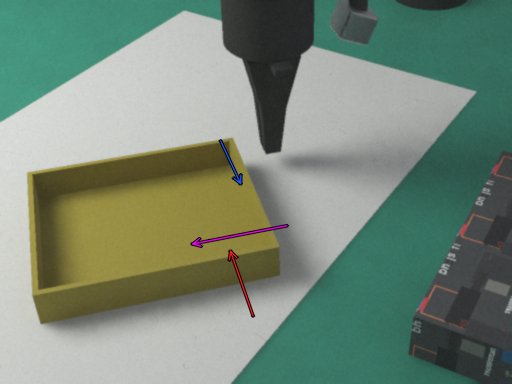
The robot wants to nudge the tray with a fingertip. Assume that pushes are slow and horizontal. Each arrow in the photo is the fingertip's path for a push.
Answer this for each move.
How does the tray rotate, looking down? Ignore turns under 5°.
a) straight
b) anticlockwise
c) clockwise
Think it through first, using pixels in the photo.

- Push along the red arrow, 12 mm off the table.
Center of mass: [147, 227]
Path: [253, 316] to [230, 251]
Looking along the push, its line passes 52 mm right of the center of mass.
Pushing on the right turns it counterclockwise.
Answer: b
